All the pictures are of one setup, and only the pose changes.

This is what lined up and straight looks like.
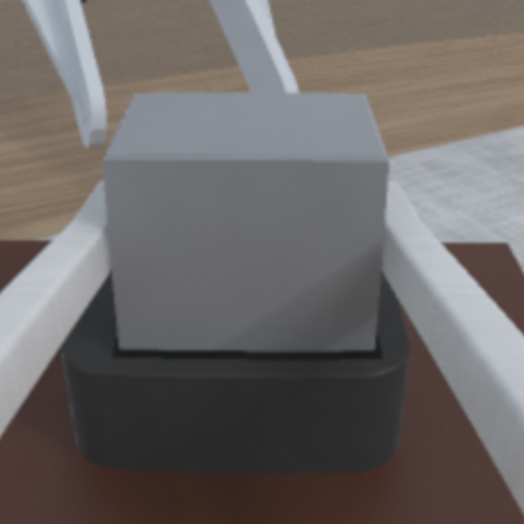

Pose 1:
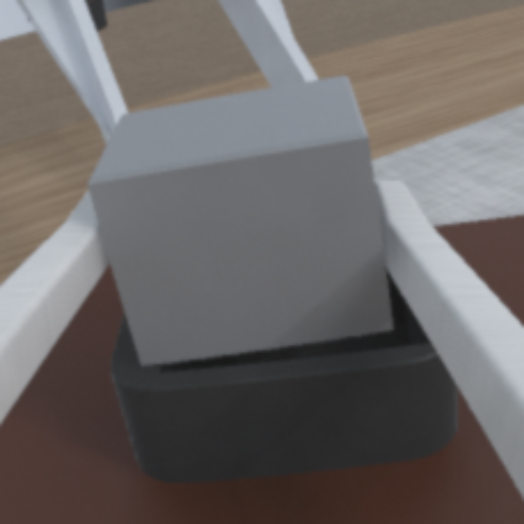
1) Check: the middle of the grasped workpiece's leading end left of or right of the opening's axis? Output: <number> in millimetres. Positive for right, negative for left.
-5.2
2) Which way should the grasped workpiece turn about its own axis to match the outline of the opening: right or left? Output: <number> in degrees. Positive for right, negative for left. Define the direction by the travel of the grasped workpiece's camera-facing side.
0.0
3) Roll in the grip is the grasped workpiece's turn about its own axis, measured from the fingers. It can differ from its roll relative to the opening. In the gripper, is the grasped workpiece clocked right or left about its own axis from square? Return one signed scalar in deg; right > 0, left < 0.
0.0

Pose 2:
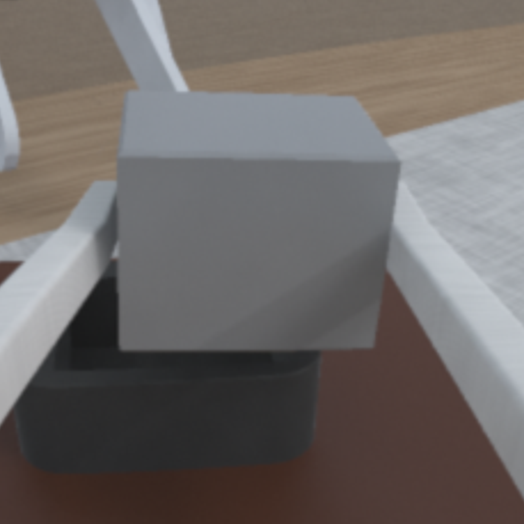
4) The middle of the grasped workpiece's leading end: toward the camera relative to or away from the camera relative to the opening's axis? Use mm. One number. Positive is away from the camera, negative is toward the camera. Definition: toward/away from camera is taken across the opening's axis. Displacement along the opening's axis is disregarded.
-13.8
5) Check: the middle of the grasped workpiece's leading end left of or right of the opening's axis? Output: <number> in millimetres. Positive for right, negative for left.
15.0
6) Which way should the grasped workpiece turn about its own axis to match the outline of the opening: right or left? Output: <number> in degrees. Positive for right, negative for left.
1.4
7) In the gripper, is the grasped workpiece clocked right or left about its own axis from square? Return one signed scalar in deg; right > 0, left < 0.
7.0

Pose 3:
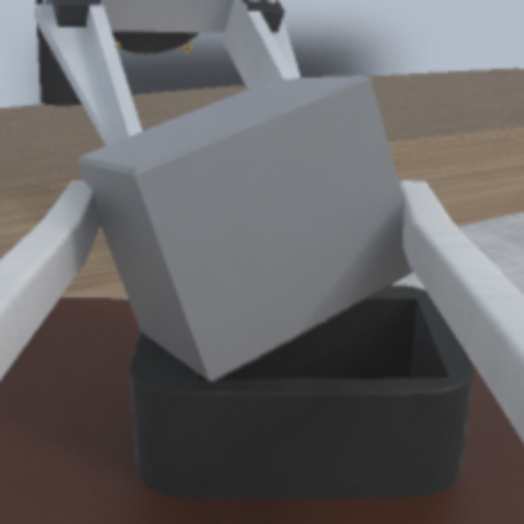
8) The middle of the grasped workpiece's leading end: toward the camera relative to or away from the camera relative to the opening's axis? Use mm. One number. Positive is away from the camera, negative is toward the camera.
-3.7
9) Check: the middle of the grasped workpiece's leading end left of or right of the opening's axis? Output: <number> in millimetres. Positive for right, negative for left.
-7.3
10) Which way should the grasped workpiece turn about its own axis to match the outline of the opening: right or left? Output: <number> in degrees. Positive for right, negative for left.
-29.7
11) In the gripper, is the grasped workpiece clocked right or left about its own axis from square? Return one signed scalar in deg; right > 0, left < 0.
29.6

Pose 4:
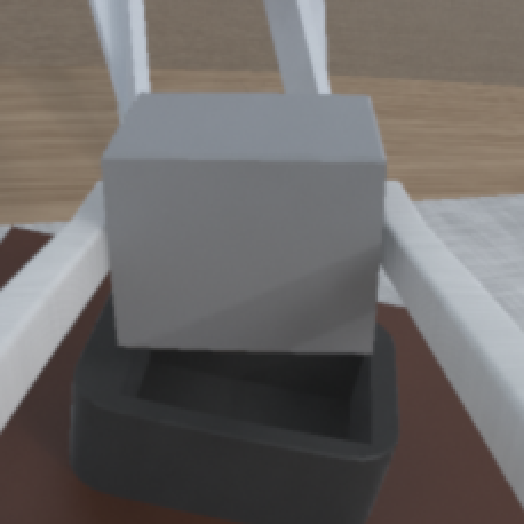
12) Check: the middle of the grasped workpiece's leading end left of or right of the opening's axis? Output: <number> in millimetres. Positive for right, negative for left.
-3.9
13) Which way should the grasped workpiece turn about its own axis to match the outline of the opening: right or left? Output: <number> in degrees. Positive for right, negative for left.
-3.2
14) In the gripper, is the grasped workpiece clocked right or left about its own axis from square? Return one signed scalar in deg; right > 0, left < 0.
-2.2

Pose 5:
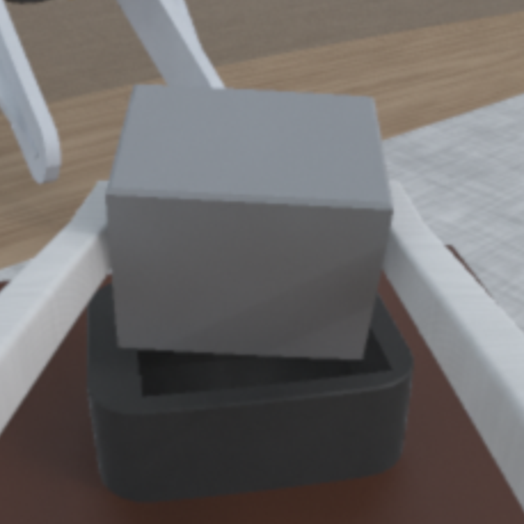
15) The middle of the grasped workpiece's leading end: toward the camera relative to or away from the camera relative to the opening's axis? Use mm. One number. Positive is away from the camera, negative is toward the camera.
-0.1
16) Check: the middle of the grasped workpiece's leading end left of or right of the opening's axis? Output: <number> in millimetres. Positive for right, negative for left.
-2.4
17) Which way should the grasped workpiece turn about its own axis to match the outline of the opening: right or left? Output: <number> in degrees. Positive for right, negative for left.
10.2
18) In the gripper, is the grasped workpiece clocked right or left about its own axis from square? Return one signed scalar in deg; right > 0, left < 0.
-0.4
